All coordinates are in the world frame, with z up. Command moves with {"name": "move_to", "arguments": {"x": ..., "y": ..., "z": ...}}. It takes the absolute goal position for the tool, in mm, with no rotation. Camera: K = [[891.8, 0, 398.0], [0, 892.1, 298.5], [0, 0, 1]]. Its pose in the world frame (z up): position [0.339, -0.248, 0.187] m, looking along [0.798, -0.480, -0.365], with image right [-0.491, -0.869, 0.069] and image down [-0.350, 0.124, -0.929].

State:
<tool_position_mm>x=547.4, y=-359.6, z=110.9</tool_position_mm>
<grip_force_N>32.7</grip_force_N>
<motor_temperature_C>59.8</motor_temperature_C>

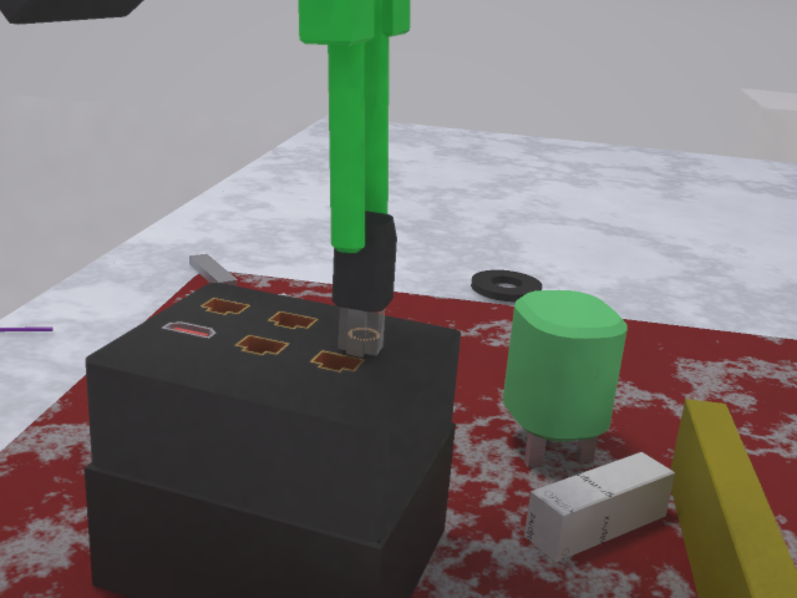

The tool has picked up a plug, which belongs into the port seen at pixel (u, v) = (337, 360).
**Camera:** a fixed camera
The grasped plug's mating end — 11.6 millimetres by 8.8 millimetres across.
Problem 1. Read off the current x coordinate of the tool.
547.4 mm
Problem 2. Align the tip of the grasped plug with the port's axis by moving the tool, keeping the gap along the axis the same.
{"name": "move_to", "arguments": {"x": 545.1, "y": -351.2, "z": 110.9}}
